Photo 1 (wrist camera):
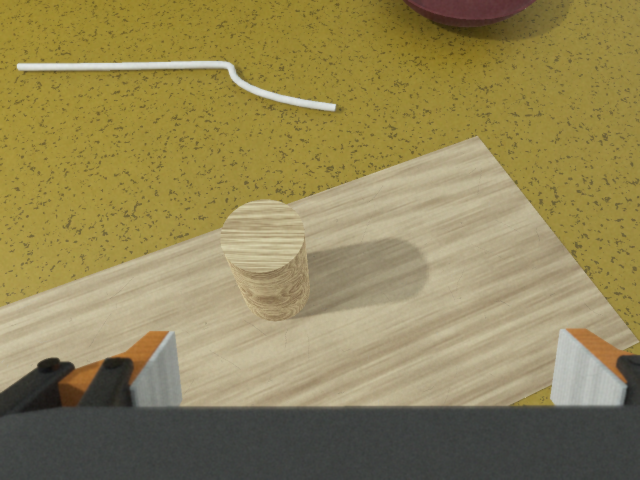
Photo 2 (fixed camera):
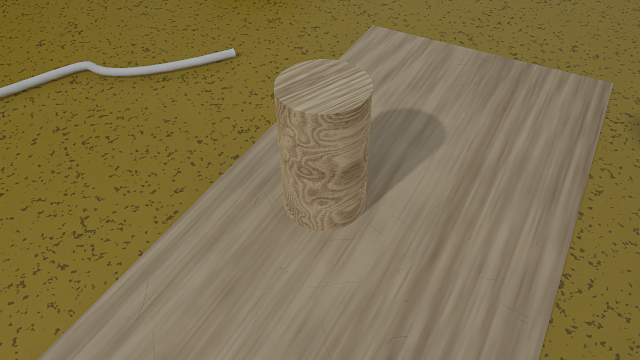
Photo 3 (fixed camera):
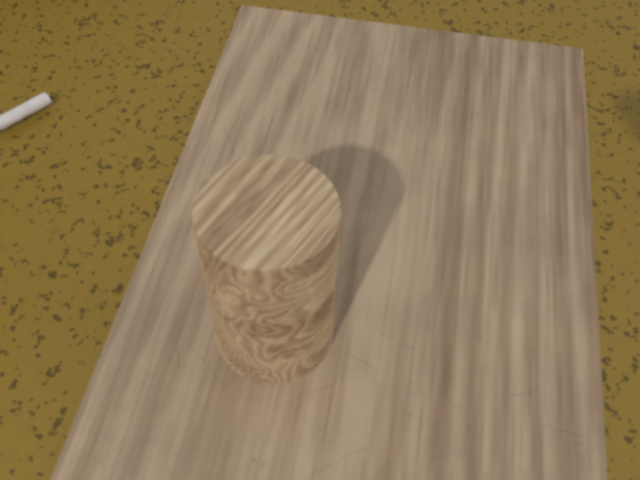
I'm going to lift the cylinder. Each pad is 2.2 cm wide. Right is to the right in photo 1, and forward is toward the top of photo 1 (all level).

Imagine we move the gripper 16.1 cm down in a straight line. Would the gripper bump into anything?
No.
